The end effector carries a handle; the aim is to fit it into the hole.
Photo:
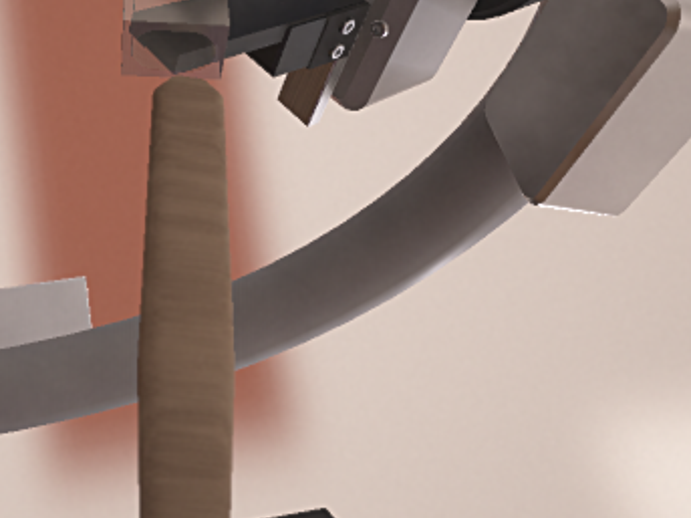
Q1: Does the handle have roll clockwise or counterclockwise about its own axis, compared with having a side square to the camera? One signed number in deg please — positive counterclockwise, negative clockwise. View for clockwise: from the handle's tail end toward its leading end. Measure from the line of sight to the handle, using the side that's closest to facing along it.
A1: -11
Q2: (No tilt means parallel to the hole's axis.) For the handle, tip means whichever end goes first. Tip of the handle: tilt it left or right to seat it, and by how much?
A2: Left by 2°
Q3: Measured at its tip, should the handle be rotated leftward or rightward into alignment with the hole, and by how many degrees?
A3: Leftward, 2°
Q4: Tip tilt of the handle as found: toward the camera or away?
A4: As found, the tip is tilted 2° away from the camera.
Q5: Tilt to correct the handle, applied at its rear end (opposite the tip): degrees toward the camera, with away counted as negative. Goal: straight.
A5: -2°
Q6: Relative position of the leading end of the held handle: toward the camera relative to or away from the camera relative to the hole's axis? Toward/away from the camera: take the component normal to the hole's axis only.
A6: away
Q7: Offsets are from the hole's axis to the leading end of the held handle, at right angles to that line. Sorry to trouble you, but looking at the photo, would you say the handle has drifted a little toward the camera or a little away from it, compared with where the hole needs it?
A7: away
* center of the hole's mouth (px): x=173, y=51
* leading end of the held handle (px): x=188, y=85
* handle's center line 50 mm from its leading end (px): x=186, y=313
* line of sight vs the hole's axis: 41°
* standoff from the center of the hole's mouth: 9.0 mm
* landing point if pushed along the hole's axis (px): x=187, y=54
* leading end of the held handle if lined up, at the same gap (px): x=174, y=82
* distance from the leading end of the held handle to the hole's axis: 2.9 mm
